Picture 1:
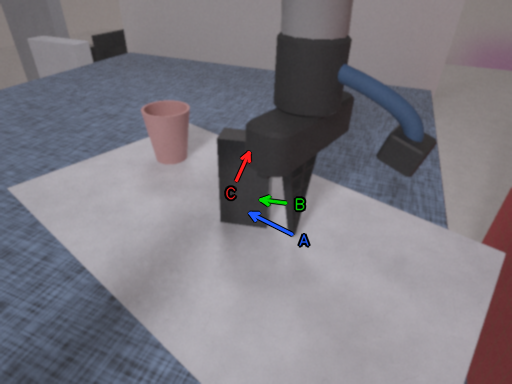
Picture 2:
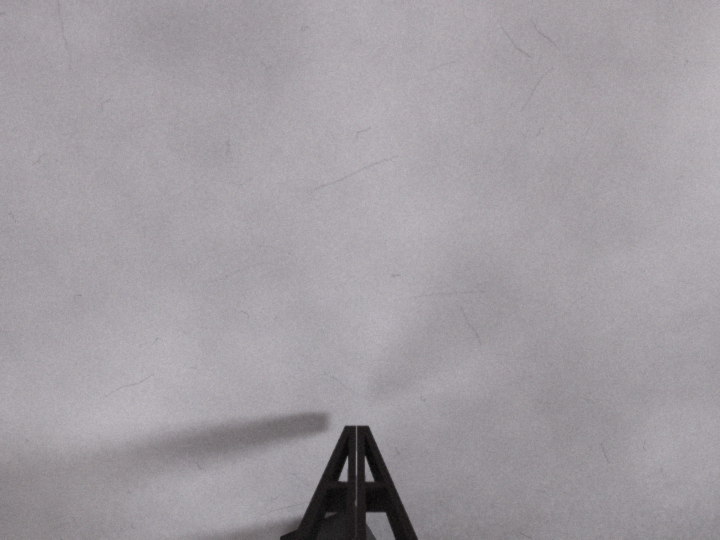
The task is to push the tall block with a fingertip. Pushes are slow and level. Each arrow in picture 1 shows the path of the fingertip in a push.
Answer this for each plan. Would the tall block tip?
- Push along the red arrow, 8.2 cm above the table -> Yes.
